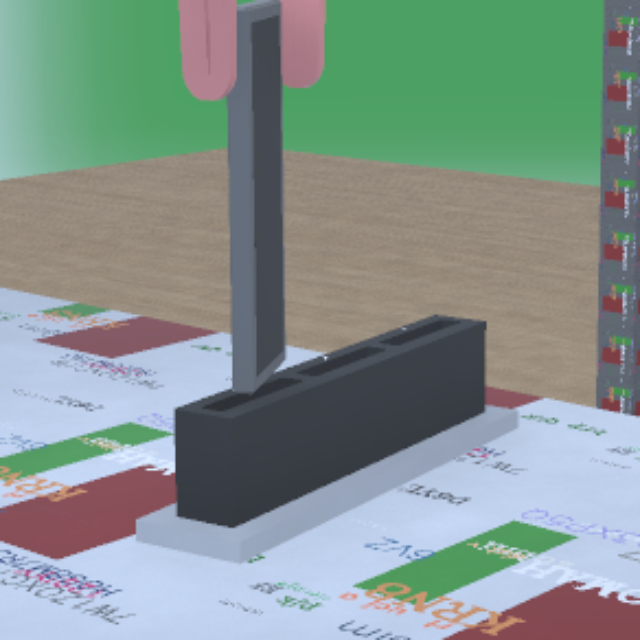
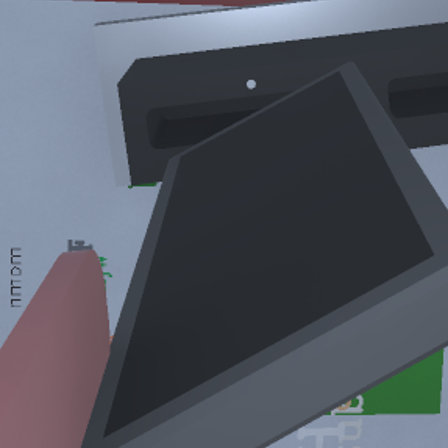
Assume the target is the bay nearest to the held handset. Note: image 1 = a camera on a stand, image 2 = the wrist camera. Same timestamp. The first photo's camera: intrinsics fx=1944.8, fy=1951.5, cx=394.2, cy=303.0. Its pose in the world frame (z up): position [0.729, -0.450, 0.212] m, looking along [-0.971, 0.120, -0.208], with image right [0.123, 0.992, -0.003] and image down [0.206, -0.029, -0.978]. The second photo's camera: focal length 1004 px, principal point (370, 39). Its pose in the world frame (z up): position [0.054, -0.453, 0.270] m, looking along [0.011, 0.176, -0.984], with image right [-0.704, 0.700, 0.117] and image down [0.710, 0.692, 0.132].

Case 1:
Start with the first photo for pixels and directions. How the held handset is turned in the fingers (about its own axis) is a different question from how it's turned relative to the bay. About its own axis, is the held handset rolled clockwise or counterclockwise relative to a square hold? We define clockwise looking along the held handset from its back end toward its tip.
counterclockwise
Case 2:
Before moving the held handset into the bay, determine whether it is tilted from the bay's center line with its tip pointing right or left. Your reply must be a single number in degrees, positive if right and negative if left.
0
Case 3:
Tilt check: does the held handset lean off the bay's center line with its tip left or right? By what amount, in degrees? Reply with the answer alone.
0°
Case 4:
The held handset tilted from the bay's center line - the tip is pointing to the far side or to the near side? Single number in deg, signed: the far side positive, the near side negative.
0
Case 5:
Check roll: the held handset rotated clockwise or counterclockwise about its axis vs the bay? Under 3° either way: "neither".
counterclockwise
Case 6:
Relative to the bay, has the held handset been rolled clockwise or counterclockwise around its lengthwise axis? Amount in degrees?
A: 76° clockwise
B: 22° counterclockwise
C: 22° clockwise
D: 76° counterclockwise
B
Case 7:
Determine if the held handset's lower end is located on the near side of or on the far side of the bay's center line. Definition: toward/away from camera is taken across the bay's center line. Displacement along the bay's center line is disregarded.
far side
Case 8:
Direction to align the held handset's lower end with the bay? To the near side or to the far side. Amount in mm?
near side, 2 mm
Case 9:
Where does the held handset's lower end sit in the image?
(260, 377)
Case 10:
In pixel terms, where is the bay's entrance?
(253, 393)
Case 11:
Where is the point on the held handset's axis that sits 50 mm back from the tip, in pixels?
(257, 232)
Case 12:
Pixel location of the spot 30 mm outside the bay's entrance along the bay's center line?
(251, 307)
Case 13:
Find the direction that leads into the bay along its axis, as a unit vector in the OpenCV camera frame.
[0.00, 0.98, 0.21]
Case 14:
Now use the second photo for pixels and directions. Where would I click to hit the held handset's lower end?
(268, 123)
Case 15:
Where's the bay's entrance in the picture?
(255, 116)
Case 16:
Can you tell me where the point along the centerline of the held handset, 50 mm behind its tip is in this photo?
(272, 186)
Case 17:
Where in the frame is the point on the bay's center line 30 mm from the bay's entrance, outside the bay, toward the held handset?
(255, 147)
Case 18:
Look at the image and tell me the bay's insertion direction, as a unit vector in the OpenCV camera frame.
[-0.12, -0.13, 0.98]
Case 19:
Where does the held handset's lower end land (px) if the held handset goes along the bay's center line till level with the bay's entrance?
(267, 118)
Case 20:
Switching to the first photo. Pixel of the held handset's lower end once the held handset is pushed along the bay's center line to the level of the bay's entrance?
(260, 392)
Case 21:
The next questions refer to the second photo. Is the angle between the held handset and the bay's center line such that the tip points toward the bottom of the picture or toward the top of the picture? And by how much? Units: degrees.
0°
